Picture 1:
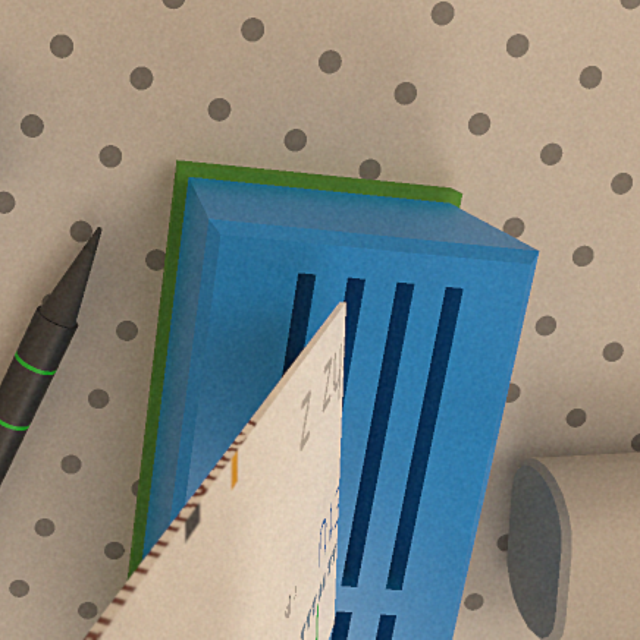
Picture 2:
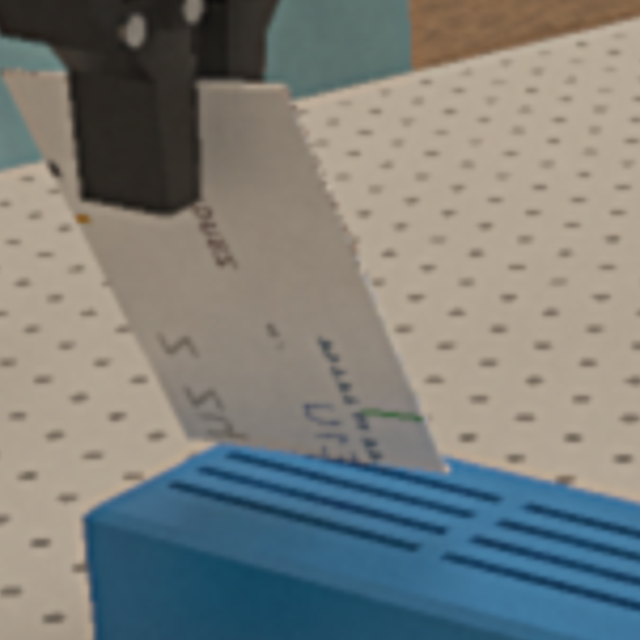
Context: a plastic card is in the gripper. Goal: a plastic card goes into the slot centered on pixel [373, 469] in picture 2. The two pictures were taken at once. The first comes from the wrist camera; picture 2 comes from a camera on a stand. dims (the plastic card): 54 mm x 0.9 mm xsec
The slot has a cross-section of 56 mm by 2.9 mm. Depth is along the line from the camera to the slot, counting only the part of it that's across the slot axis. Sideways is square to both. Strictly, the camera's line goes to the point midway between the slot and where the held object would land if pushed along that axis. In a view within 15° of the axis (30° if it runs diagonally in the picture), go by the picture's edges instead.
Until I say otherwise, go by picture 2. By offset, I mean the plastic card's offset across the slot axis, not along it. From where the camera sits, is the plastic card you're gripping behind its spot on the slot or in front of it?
In front

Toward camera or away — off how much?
13 mm toward the camera.

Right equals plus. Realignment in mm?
10 mm

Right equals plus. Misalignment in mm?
-10 mm

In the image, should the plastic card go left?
No

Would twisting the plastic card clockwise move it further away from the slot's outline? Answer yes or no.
No

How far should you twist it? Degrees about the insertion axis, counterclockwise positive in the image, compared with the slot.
-7

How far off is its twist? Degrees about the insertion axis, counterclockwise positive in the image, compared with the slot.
+7

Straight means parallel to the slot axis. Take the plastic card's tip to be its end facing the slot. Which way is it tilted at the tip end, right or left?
right

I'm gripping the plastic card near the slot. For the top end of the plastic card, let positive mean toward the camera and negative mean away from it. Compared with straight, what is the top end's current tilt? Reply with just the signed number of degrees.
21

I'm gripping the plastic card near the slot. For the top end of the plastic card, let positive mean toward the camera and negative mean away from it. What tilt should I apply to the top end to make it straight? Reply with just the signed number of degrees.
-21
